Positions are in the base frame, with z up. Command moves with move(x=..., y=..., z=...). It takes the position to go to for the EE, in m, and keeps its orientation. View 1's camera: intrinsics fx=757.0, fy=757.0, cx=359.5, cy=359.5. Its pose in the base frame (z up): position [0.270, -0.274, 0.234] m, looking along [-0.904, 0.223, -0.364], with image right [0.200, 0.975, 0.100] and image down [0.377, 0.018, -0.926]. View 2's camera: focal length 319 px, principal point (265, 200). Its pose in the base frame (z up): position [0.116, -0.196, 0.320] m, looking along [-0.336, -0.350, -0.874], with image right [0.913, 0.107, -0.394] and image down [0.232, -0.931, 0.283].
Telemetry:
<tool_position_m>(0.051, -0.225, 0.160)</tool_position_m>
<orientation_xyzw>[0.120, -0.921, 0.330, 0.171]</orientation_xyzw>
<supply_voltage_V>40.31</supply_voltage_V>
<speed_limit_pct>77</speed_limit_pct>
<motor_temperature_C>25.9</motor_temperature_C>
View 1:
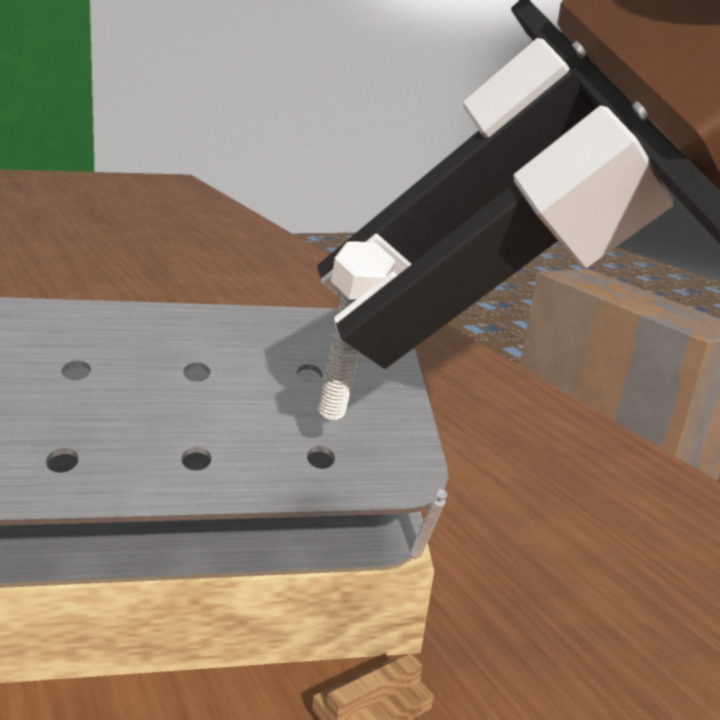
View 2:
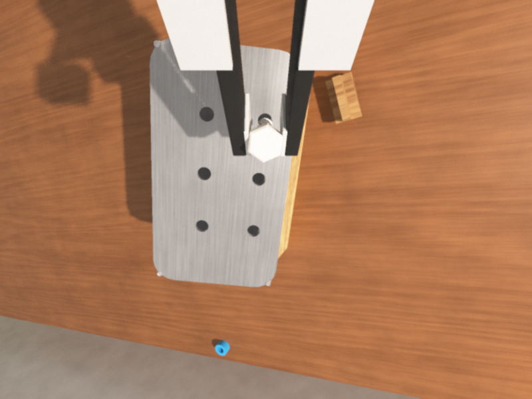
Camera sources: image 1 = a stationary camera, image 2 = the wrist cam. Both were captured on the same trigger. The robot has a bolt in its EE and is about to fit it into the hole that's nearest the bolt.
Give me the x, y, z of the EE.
(0.051, -0.225, 0.160)
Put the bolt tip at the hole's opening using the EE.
move(x=0.040, y=-0.225, z=0.135)
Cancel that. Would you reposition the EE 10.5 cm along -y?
move(x=0.051, y=-0.330, z=0.160)
